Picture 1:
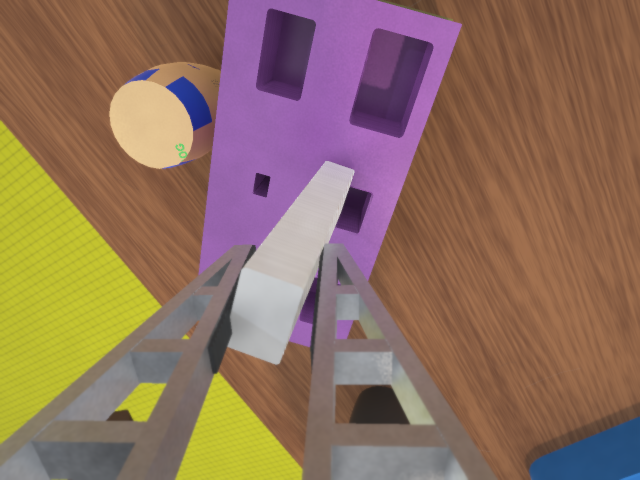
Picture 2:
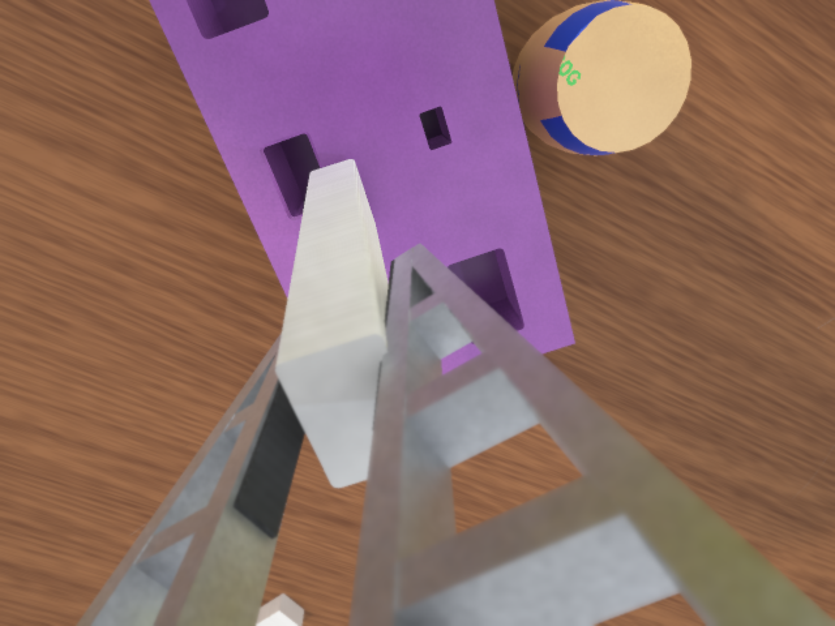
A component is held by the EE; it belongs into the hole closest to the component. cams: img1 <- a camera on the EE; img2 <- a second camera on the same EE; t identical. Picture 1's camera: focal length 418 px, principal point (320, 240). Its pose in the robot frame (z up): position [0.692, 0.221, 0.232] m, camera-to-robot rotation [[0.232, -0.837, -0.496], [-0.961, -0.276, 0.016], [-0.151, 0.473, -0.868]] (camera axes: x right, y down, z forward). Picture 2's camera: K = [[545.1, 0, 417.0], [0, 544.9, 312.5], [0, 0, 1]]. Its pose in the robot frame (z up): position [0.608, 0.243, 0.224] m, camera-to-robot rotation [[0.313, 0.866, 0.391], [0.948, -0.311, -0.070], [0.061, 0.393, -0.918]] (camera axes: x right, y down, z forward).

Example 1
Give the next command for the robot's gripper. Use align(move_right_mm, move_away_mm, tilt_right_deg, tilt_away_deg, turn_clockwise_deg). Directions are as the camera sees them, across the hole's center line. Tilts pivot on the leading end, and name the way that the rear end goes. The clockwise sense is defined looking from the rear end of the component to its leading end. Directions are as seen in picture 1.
align(8.9, 8.8, 3, 5, -2)

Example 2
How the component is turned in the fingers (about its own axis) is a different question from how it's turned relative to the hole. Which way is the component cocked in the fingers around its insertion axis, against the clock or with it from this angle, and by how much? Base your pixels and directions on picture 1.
With the clock, 19.0°

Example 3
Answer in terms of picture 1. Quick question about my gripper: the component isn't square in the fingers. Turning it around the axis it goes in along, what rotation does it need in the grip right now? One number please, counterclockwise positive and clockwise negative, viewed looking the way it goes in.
19.0°
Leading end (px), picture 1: (332, 188)
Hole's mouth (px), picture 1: (350, 210)
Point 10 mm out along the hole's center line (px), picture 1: (348, 221)
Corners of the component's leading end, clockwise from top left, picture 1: (325, 160), (355, 170), (340, 214), (311, 204)
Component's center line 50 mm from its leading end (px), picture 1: (305, 238)
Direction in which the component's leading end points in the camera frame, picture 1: [0.18, -0.38, 0.91]
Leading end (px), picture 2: (343, 200)
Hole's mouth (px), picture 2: (298, 176)
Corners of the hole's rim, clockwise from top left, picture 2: (261, 148), (305, 132), (334, 203), (291, 218)
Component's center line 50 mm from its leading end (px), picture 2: (347, 278)
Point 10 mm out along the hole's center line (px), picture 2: (292, 183)
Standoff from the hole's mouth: 3 mm
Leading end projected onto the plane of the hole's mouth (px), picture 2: (344, 197)
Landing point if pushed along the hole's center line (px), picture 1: (334, 184)

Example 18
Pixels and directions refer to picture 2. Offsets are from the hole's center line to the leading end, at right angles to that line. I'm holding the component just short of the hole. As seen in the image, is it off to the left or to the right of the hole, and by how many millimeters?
To the right, 11 mm

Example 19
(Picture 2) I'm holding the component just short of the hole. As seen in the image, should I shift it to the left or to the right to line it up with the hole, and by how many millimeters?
To the left, 11 mm

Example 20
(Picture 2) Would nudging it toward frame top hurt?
No

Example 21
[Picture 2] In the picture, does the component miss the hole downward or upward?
It misses downward in the picture.
